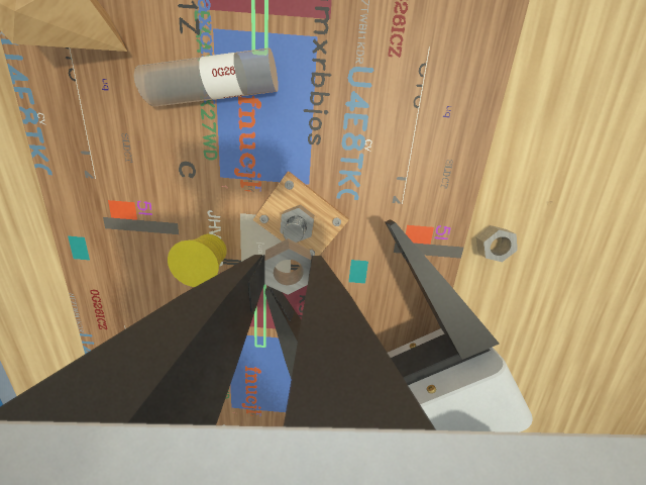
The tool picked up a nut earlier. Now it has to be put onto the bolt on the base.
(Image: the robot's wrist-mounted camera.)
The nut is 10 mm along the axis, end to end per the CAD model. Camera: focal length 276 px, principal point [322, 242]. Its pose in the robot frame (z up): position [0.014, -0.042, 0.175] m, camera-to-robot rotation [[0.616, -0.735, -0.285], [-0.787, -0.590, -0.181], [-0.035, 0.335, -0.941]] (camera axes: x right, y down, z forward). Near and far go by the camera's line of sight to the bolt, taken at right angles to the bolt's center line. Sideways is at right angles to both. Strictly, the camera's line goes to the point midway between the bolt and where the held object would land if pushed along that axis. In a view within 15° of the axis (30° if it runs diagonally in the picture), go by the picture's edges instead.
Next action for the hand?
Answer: Swing the nut's rear end 12° to the left, pivoting on its leading end. Move the nut 2.6 mm to the left and 2.2 mm nearer to the camera. Then push it straight on.
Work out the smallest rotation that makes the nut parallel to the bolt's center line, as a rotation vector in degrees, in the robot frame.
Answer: [-12, -2, 0]
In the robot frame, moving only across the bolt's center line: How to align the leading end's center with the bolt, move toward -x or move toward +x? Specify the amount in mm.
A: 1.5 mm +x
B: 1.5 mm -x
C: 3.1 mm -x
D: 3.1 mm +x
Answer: A
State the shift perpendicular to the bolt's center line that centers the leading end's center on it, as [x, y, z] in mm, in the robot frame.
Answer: [1.5, 3.1, 0.0]
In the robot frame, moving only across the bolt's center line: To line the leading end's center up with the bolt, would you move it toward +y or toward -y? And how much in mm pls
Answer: 3.1 mm +y
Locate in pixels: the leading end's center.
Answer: [287, 260]
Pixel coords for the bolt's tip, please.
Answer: [293, 233]
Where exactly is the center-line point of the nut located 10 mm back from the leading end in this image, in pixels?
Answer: [288, 272]
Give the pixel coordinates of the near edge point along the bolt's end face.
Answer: [297, 224]
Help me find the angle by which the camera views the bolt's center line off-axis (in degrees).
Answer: 19
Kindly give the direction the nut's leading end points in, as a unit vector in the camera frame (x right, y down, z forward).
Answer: [-0.15, -0.43, 0.89]
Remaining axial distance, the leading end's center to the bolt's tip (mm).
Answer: 30.6 mm
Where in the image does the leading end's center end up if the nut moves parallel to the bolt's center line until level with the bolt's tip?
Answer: [296, 238]
